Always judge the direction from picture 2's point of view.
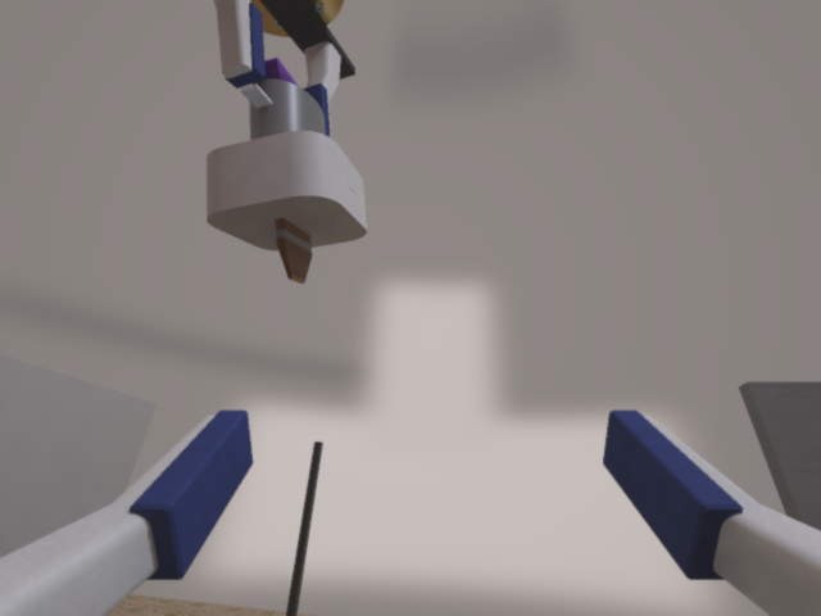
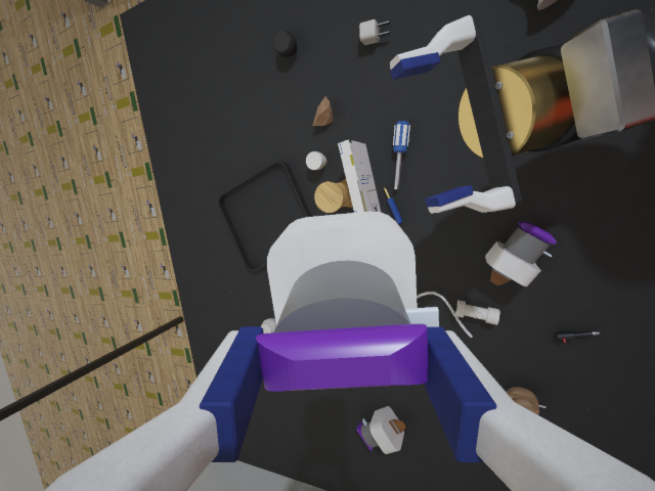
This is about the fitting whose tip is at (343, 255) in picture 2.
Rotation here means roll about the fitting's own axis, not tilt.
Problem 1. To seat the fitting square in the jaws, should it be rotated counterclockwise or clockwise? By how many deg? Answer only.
6° clockwise
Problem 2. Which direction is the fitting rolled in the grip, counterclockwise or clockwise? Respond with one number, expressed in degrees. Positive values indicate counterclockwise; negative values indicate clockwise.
+6
